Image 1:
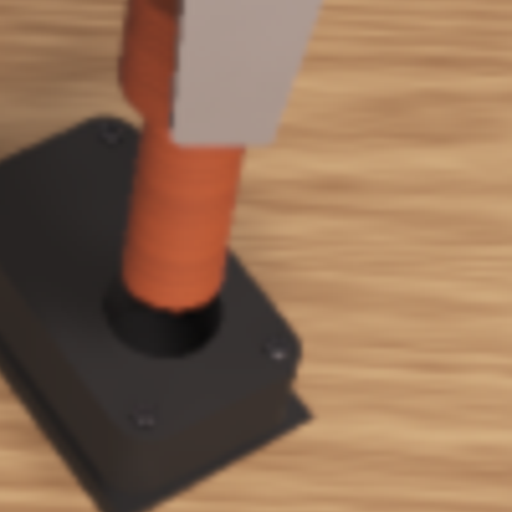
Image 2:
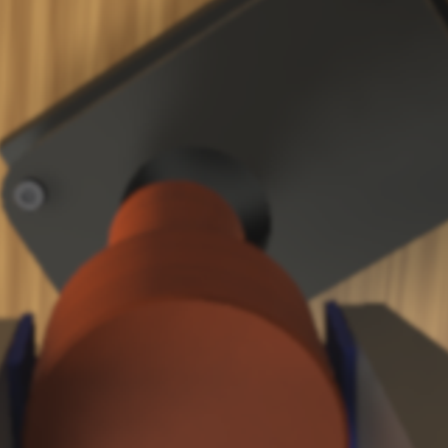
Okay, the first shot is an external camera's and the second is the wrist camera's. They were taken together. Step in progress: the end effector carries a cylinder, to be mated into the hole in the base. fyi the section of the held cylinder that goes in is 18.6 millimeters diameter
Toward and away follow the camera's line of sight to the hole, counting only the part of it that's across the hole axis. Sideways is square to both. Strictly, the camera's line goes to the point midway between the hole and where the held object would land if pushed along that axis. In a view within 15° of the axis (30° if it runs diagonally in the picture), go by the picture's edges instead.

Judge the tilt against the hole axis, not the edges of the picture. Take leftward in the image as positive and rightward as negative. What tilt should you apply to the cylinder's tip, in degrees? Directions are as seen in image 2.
-8°
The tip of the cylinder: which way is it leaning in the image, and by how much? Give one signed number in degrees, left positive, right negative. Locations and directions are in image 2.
8°
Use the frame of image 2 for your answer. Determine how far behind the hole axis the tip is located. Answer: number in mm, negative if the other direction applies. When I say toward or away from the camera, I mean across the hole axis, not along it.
0.4
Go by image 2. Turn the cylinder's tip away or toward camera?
toward
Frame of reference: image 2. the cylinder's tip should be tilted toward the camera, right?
yes
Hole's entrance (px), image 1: (162, 308)
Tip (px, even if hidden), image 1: (171, 274)
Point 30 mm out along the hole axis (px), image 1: (183, 216)
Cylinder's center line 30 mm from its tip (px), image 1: (190, 159)
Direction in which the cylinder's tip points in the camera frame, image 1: [-0.04, 0.63, 0.77]
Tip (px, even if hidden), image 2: (176, 244)
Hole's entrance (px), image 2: (194, 222)
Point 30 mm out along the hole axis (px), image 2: (163, 280)
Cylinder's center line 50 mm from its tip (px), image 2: (181, 364)
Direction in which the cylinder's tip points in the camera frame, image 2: [0.01, -0.28, 0.96]
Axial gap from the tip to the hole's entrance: 12.6 mm
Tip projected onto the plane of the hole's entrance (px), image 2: (188, 222)
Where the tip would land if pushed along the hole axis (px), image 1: (163, 312)
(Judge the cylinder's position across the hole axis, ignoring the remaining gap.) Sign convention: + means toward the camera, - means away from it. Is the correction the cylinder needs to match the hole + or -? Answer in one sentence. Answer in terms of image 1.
The correction is -.
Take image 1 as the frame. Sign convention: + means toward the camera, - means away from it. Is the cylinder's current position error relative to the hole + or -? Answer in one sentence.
The error is +.
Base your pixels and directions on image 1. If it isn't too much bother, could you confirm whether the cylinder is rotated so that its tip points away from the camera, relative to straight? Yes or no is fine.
No
